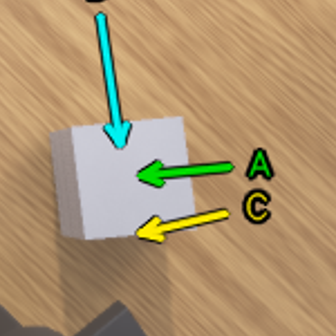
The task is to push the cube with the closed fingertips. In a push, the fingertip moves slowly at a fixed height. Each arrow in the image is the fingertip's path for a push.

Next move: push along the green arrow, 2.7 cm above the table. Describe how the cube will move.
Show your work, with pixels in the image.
The push goes from (229, 167) to (141, 175).
In the image, it goes mostly left.
The center of mass is at (119, 178). Projected to the push's height, it's at (125, 178).
The push's line passes through the center of mass.
Pushing left, through the center of mass, slides it with almost no turn.
Answer: It slides along with almost no turn.
